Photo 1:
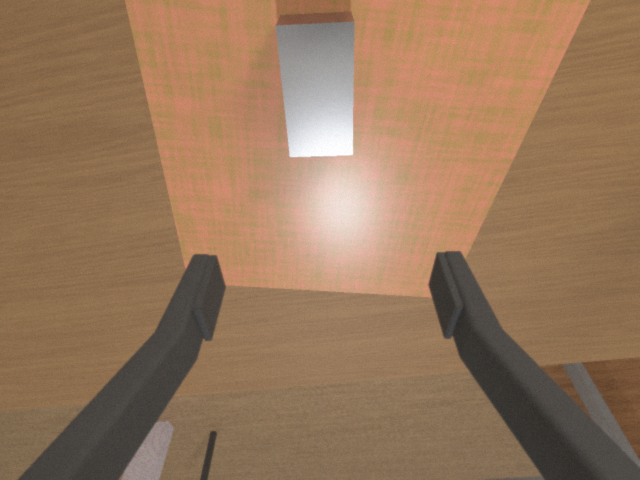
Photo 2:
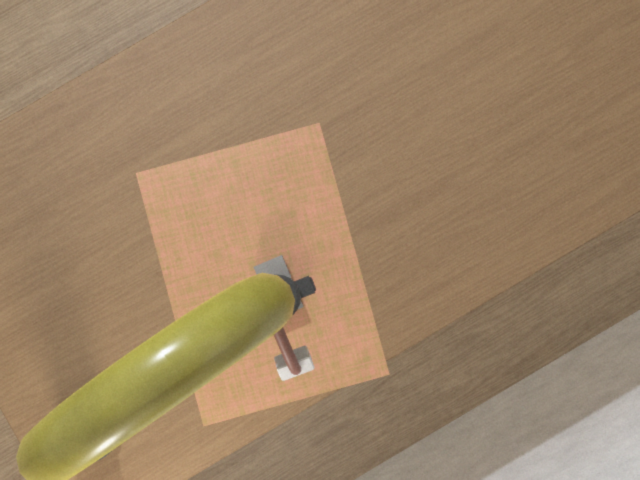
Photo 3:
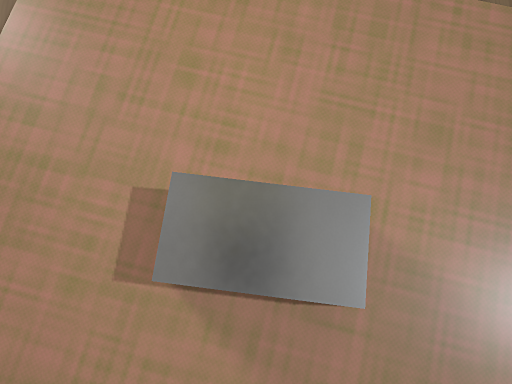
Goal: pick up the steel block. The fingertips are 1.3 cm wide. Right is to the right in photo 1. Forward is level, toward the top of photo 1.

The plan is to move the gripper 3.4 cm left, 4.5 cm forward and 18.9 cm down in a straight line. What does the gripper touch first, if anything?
Nothing
